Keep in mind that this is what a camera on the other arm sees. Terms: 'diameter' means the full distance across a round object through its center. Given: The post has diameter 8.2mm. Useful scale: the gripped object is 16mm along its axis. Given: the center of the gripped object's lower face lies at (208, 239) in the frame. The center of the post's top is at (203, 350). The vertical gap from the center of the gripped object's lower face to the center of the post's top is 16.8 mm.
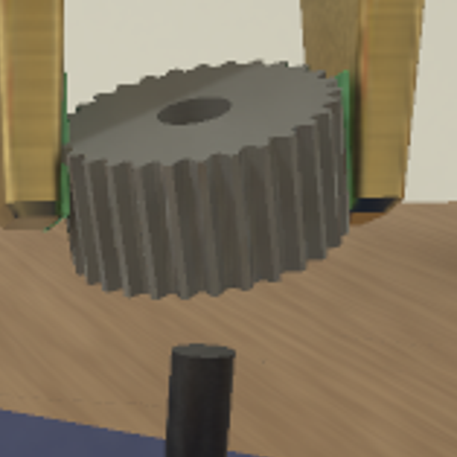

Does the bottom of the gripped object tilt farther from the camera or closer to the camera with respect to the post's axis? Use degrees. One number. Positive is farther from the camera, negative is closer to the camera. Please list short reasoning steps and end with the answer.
If it were straight, the gripped object would be seen about 81° from end-on
It's seen about 67° from end-on
Its tail end leans 81 - 67 = 14° closer to the camera, so its bottom points farther from the camera
=> +14

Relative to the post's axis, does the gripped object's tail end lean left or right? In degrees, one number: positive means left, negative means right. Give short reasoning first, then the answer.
Bottom at (208, 239)
10 mm back along its center line: (199, 159)
If it were straight, that would be at (215, 153)
The difference has a component of 15.0 px left
At about 8.74 px/mm, that's 15.0 / 8.74 = 1.7 mm
Its tail end leans asin(1.7 / 10) = 10° that way, so its bottom points right
=> +10

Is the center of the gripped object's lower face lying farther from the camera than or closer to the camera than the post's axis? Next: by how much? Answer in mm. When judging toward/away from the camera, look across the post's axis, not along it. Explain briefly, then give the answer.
Bottom at (208, 239), post at (203, 350)
Gap along the axis ≈ 16.8 mm
Pushed straight on, it lands at (198, 377)
Its miss has a component of 27.3 px closer to the camera
Scale that way ≈ 1.73 px/mm
Offset = 27.3 / 1.73 = 15.8 mm
=> Closer, 15.8 mm

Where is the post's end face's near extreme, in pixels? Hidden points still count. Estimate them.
(202, 357)

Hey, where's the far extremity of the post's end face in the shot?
(203, 344)

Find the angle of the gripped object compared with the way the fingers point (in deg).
32°

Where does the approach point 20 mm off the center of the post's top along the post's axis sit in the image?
(215, 194)
